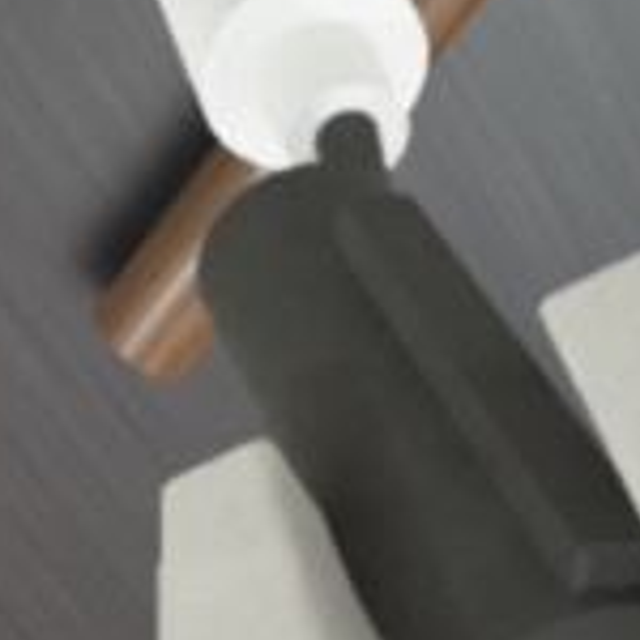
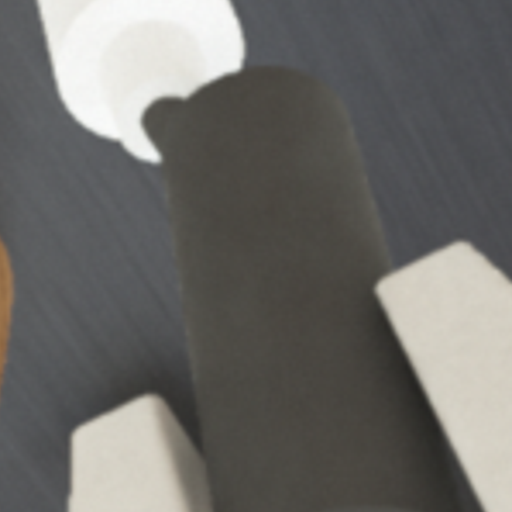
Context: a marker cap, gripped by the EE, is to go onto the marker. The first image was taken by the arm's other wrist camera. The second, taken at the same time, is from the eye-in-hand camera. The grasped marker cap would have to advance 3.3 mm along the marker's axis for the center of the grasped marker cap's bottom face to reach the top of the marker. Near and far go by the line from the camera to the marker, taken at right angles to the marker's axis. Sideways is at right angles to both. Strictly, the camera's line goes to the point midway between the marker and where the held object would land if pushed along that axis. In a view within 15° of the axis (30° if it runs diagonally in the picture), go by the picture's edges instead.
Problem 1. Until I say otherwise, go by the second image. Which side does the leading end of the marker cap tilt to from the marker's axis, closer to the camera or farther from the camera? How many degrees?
Closer, 1 degree

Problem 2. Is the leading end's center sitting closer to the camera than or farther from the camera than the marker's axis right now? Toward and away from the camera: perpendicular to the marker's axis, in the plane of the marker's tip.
Closer

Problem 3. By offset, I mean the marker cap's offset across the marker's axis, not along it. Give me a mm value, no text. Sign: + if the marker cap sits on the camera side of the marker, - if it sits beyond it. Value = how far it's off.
1.1

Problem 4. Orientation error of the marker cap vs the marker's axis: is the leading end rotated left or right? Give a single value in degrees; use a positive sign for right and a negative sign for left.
5

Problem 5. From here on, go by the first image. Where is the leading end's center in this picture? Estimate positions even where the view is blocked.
(303, 257)

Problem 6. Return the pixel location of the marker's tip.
(369, 182)

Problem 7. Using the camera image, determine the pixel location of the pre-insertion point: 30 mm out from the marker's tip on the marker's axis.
(524, 489)

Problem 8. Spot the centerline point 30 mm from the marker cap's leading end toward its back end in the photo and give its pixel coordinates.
(491, 556)

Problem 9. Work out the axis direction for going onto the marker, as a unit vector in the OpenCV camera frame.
[-0.03, -0.58, 0.81]

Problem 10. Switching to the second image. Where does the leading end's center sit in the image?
(254, 143)

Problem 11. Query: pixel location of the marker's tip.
(179, 156)

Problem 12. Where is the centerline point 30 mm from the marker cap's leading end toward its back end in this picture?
(317, 433)

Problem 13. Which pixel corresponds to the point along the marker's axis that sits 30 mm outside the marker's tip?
(263, 419)

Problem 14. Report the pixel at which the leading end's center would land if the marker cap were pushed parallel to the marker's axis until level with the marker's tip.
(245, 119)

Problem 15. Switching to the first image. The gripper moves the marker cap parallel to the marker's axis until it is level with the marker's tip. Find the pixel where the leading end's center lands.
(290, 229)
